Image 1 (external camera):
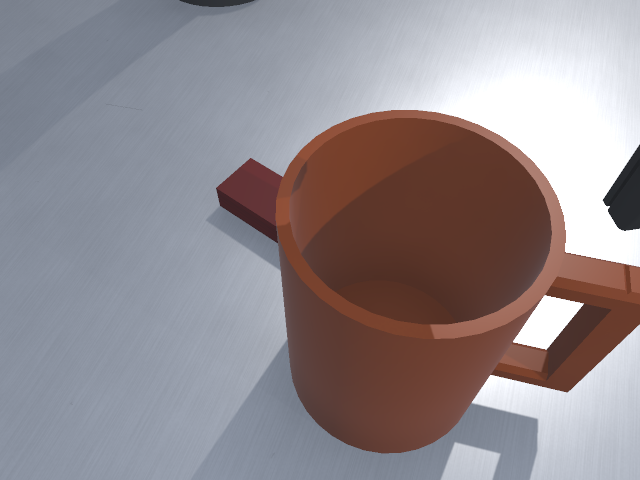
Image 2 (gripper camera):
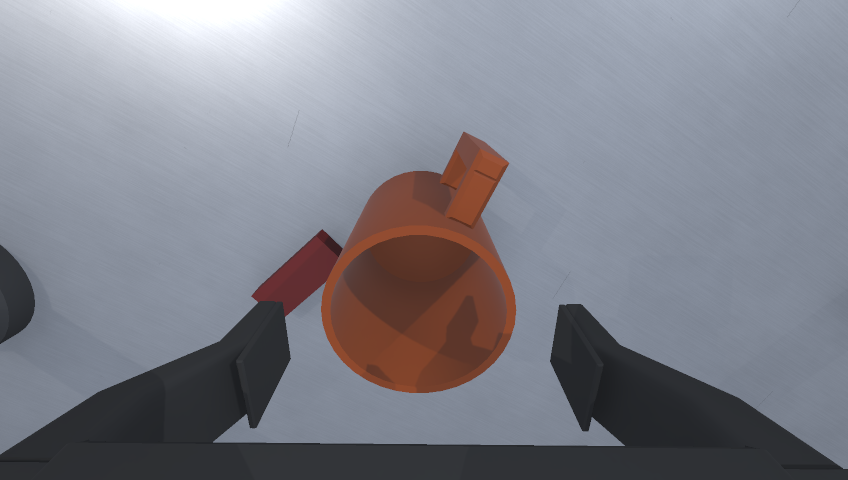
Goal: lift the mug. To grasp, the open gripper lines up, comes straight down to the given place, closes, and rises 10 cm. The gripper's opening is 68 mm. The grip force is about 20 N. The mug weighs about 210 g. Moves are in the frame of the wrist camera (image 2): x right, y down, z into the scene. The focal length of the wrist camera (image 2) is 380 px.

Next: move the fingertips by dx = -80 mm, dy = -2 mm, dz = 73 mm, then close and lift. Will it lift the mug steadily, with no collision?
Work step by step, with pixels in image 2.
Open fingertips: (168, 286) and (320, 287)
Their height above the table: 69 mm
Way in: a finger hits the mug at (322, 324).
Answer: No
